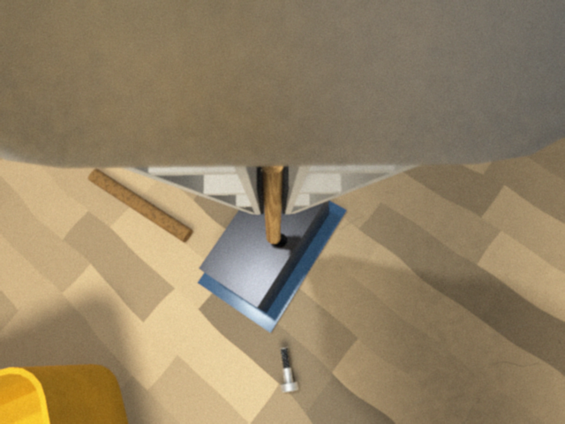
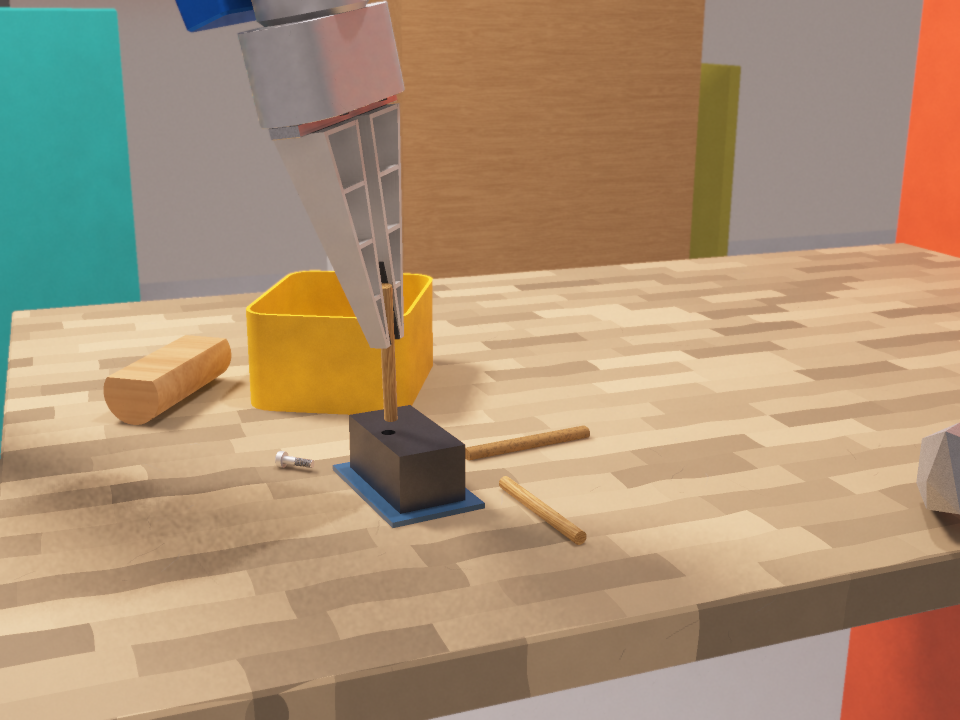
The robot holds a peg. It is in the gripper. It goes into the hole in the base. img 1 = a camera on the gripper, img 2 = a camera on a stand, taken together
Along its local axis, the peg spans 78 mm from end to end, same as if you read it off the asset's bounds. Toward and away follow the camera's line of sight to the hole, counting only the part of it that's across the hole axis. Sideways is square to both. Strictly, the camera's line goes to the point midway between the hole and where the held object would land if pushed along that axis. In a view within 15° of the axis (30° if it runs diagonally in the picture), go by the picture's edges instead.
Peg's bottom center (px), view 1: x=273, y=237
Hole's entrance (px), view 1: x=280, y=240
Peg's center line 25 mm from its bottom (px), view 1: x=273, y=219
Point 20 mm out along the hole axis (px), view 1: x=275, y=230
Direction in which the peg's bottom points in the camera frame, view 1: [-0.02, 0.39, 0.92]
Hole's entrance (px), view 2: x=388, y=432
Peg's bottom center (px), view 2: x=391, y=418
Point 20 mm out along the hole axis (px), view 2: x=387, y=397
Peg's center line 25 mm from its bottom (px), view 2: x=389, y=377
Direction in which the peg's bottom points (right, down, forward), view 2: [0.01, 0.91, 0.42]
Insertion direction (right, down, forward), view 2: [-0.01, 0.96, 0.29]
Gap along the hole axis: 7 mm
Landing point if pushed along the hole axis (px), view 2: x=391, y=430
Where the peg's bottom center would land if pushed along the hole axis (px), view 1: x=275, y=240
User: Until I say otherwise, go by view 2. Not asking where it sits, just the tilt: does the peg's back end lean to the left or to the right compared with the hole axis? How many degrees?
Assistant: 1.5 deg left
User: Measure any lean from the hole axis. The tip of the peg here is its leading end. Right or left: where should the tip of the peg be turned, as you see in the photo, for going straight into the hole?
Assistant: left
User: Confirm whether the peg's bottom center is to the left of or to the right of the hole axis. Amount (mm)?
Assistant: 2 mm right
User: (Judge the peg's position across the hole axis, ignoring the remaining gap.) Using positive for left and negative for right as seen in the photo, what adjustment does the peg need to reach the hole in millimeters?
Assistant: +2 mm
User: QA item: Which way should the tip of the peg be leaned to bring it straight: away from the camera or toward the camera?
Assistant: The tip should be leaned 8.3° toward the camera.
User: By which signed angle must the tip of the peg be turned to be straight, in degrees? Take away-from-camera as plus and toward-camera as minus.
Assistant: -8.3°
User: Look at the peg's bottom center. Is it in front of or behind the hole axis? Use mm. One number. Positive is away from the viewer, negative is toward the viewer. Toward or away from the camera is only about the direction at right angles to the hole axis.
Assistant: 2
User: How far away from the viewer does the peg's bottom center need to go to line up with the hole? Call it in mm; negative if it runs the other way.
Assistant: -2
